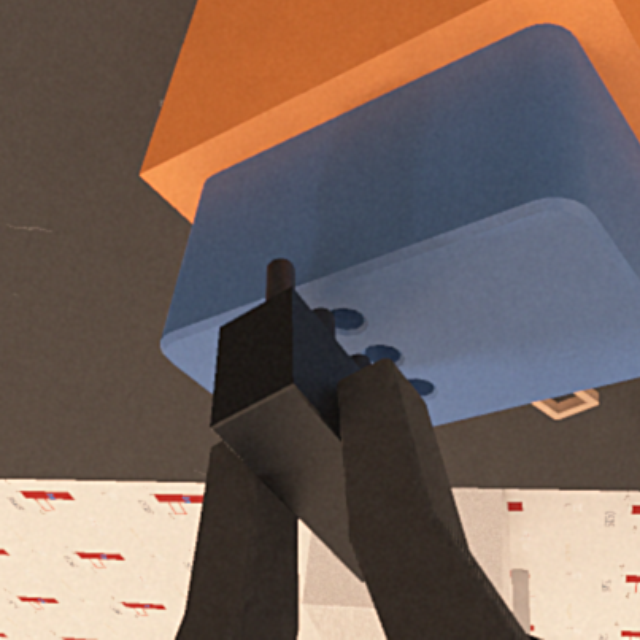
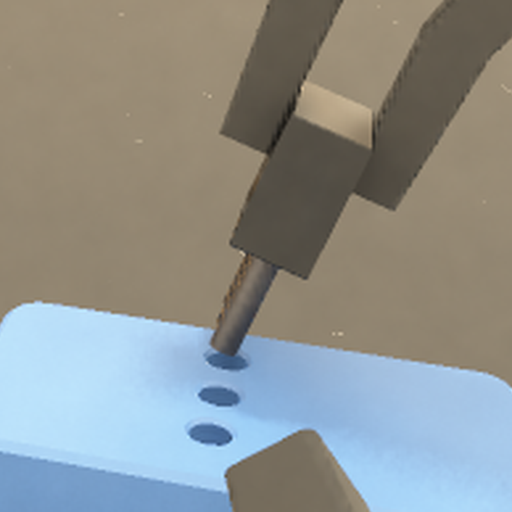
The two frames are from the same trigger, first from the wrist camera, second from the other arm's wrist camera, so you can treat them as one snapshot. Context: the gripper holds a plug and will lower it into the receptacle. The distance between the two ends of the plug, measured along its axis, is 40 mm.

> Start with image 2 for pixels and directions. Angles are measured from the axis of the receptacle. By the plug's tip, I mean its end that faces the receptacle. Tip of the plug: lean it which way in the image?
Right

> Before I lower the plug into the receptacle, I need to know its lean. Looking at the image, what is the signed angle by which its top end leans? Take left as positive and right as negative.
-16.9°

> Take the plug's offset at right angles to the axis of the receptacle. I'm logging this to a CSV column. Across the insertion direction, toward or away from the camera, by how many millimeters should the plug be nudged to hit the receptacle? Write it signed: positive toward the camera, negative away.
17.8

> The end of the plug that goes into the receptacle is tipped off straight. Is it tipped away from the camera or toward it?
toward
